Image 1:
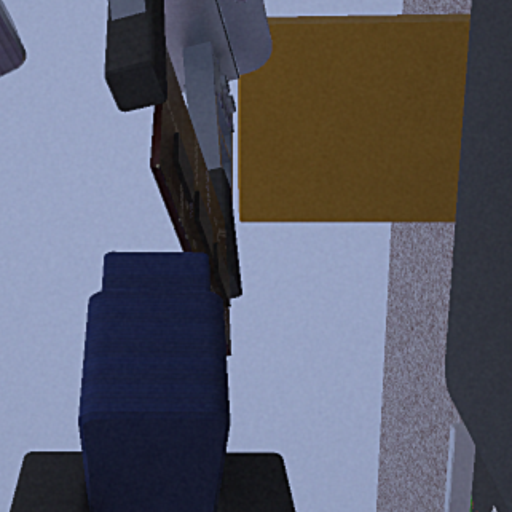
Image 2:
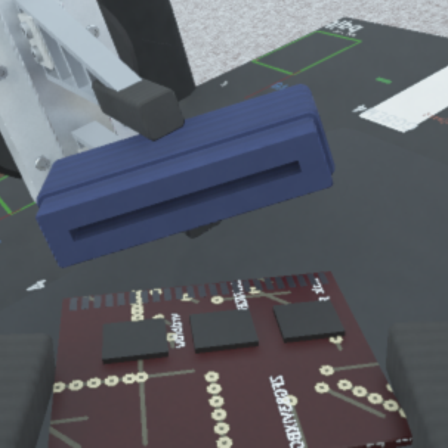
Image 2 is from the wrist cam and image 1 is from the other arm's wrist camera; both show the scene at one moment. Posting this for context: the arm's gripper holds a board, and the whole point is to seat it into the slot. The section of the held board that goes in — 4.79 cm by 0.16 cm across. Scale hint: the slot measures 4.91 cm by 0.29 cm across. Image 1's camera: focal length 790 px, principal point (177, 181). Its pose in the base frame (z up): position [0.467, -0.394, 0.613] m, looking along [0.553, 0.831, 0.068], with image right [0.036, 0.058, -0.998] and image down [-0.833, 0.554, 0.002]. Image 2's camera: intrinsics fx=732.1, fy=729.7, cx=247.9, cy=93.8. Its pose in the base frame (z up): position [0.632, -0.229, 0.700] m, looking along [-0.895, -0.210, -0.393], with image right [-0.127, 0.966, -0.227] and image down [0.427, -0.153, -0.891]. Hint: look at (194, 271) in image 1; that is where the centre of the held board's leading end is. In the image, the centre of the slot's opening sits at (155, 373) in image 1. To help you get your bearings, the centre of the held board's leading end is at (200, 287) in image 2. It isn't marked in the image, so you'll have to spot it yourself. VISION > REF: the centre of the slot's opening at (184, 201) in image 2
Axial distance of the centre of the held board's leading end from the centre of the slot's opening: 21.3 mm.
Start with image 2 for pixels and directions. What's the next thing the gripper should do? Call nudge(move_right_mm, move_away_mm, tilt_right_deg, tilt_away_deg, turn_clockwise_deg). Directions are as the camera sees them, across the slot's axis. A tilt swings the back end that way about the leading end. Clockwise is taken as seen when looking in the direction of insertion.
nudge(-4.0, -5.7, -8, 1, -18)
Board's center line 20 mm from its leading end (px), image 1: (194, 199)
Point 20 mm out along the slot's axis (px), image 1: (156, 271)
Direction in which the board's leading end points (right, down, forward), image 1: [-0.01, 0.61, -0.79]
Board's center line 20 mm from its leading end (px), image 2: (216, 361)
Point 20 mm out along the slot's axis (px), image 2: (180, 255)
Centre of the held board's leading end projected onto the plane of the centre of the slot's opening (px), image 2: (202, 226)
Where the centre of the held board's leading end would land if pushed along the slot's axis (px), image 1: (198, 378)

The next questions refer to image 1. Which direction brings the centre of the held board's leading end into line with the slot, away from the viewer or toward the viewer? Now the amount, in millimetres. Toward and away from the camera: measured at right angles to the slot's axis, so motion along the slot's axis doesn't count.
1.8 mm toward

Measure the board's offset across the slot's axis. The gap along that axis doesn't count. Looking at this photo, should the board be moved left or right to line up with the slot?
It should be moved left.
